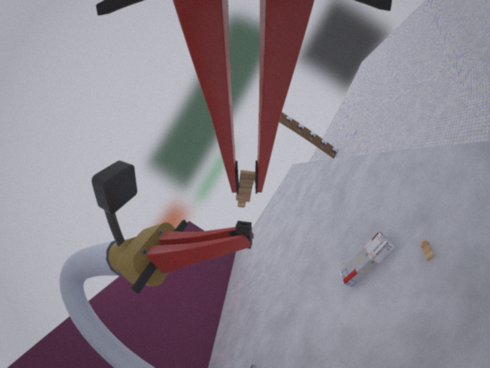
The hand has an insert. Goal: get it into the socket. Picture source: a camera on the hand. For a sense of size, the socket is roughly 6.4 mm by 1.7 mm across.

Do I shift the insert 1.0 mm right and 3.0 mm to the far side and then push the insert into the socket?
No. Swing the insert's rear end 13 degrees left, pivoting on its tip. Roll it 19 degrees clockwise, as seen from its rear end. Then make that move, and guide it straight in.
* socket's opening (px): [243, 223]
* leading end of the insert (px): [241, 207]
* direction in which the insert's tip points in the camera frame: [-0.19, 0.89, 0.42]
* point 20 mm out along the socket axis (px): [242, 202]
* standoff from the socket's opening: 18.1 mm
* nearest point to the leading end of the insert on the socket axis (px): [242, 204]
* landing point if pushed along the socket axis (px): [242, 226]
